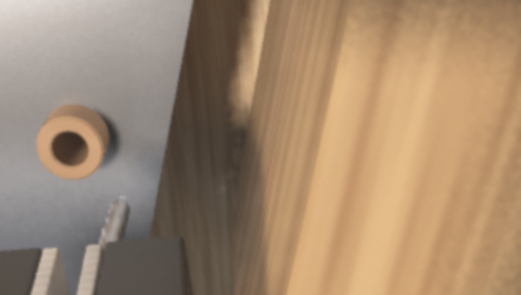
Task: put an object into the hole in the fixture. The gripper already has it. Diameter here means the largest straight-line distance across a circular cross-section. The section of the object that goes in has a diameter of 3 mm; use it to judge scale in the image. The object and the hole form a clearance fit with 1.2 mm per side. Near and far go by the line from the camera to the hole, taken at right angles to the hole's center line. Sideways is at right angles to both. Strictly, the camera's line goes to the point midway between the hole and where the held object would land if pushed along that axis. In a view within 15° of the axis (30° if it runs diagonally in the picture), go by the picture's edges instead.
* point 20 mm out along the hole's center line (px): [43, 205]
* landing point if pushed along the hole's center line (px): [127, 185]
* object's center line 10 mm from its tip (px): [115, 226]
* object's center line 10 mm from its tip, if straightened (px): [115, 226]
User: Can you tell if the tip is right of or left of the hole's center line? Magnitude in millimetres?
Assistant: right, 9.5 mm
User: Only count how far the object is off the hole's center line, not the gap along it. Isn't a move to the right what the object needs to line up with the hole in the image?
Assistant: No
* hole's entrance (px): [69, 149]
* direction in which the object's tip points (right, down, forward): [-0.03, -0.51, 0.86]
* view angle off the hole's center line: 23°
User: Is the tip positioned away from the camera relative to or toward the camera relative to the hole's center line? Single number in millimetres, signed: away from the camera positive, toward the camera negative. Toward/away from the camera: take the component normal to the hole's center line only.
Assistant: +1.9
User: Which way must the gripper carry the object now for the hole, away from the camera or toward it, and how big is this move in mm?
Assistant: Toward the camera, 1.9 mm.
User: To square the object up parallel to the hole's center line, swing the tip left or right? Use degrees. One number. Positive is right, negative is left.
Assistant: 0
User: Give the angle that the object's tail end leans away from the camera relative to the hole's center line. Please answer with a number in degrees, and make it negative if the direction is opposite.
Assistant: 0
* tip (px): [123, 197]
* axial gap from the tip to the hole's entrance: 4.5 mm
